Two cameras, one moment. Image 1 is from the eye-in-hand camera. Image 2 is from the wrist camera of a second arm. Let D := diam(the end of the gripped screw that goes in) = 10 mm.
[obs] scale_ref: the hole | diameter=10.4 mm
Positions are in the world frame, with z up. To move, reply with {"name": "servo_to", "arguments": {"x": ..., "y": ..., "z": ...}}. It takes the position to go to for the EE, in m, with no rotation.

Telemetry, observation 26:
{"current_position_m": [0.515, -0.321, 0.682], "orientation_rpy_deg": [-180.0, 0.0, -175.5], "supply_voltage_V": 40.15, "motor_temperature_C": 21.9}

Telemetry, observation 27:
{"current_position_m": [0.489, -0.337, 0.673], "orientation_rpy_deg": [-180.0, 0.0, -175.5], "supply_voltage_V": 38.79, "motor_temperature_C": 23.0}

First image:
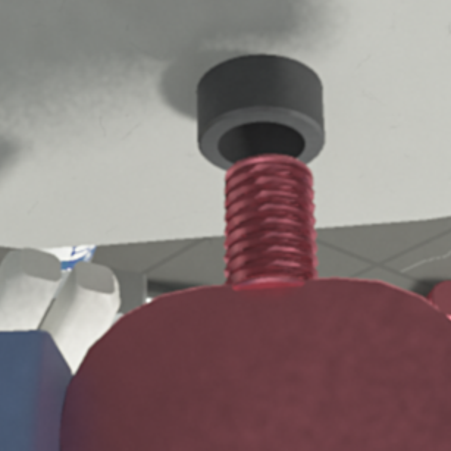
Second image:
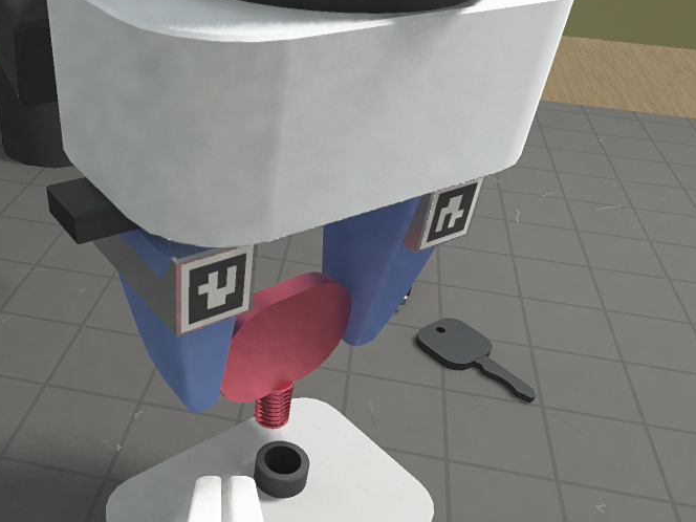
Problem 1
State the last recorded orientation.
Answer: [-180.0, 0.0, -175.5]

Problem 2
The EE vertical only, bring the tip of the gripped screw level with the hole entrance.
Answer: {"name": "servo_to", "arguments": {"x": 0.489, "y": -0.337, "z": 0.664}}

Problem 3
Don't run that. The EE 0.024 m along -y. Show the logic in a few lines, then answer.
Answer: Now at [0.489, -0.337, 0.673]
Move by [0.000, -0.024, 0.000]
x: 0.489 + 0.000 = 0.489
y: -0.337 - 0.024 = -0.361
z: 0.673 + 0.000 = 0.673
=> {"name": "servo_to", "arguments": {"x": 0.489, "y": -0.361, "z": 0.673}}
